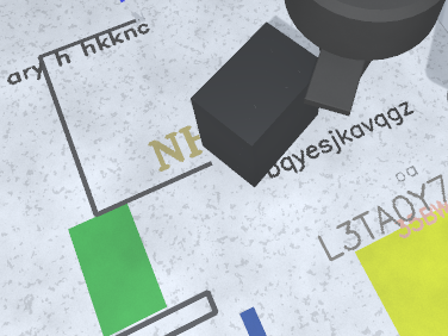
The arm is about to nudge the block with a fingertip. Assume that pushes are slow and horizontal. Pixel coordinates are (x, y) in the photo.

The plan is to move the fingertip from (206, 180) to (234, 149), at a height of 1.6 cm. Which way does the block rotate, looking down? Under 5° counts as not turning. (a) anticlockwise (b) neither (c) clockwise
b
